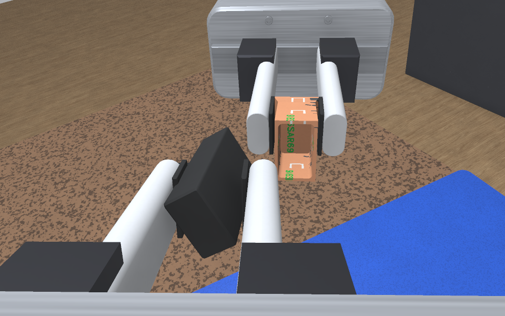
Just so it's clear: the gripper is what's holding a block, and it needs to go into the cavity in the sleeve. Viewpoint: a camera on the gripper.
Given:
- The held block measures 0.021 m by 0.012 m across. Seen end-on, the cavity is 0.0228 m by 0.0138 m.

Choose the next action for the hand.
Turn the block 30° clockwise, as seen from its back end. Move the block 25.2 mm to the right and 6.5 mm nearer to the camera. Then guide it straight in.
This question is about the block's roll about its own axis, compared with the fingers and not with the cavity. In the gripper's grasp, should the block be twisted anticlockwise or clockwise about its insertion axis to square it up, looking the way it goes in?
Clockwise
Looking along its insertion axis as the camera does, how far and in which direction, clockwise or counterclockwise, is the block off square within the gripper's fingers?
It's 30° counterclockwise off square in the fingers.
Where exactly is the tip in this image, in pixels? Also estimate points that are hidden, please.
[229, 154]
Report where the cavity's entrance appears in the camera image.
[295, 151]
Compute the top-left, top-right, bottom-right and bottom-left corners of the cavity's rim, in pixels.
[278, 123], [314, 124], [312, 178], [277, 177]
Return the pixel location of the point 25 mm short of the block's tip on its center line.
[217, 184]
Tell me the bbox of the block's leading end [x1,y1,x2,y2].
[204, 127, 253, 180]
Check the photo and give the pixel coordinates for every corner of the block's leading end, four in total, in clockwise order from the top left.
[204, 140], [227, 127], [253, 169], [230, 180]
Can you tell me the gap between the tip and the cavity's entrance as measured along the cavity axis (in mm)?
2.0
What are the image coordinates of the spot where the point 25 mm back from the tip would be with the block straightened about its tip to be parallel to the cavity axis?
[217, 182]
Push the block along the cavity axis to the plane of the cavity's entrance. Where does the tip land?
[229, 152]
